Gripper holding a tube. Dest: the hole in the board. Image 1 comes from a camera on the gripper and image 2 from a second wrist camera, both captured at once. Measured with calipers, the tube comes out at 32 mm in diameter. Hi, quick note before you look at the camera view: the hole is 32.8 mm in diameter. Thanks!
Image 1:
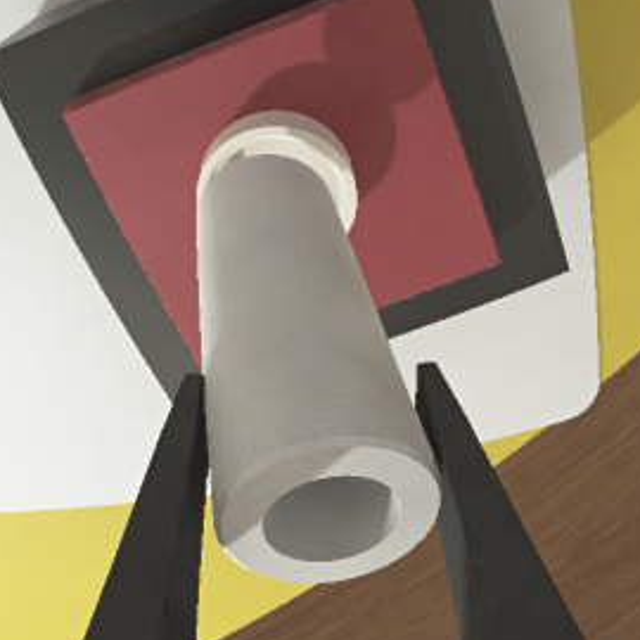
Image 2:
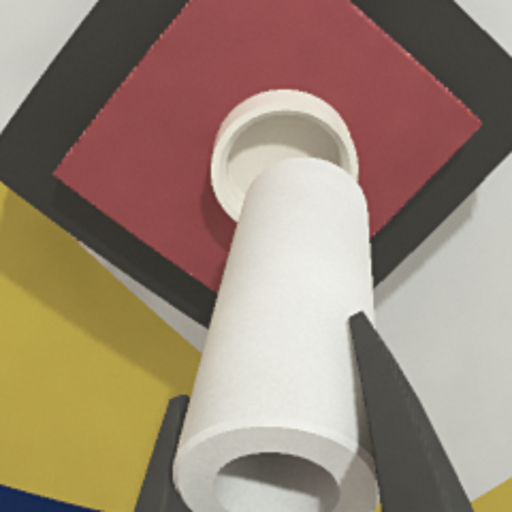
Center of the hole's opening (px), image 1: (276, 201)
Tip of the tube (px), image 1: (265, 217)
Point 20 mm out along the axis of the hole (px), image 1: (275, 239)
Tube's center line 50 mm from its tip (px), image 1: (294, 352)
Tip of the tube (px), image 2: (304, 214)
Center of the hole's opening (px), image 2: (284, 172)
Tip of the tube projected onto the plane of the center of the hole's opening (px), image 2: (300, 183)
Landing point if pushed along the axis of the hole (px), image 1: (267, 183)
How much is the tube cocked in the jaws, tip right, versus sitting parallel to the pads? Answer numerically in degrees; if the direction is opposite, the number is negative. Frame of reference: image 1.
-6.5
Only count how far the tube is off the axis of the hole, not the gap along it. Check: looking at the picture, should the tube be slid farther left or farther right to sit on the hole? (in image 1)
Farther right
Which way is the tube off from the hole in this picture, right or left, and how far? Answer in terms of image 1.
Left, 2.5 mm
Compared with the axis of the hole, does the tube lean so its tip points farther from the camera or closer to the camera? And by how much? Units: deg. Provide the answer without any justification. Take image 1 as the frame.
Closer, 1.2°
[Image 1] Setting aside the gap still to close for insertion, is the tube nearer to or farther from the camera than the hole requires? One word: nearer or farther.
nearer
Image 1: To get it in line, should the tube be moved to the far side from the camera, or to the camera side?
To the far side from the camera, 4.9 mm.
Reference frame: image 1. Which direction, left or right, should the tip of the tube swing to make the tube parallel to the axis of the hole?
Right
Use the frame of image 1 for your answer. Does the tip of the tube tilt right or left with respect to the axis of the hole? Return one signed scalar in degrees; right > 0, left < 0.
-6.7
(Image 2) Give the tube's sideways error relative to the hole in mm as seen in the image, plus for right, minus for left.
+3.9 mm
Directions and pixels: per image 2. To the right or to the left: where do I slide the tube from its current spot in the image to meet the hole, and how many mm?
To the left, 3.9 mm
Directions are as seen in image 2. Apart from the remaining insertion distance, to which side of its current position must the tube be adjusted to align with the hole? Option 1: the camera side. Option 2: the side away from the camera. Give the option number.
1
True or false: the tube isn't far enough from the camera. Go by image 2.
False
